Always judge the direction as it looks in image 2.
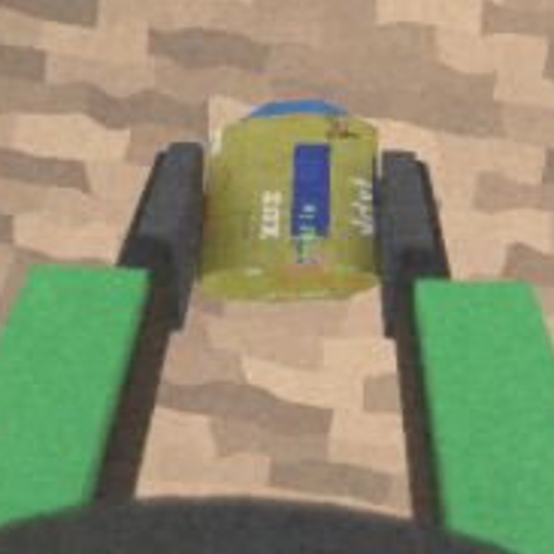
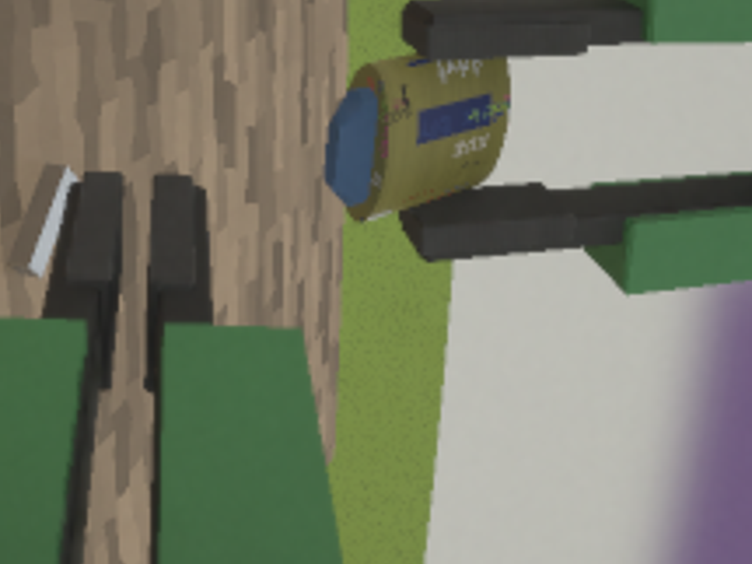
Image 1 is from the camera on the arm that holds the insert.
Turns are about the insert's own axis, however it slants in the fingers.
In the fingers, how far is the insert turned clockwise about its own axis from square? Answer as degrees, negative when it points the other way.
9
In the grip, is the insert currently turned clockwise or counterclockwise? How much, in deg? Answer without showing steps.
Clockwise, 9 degrees
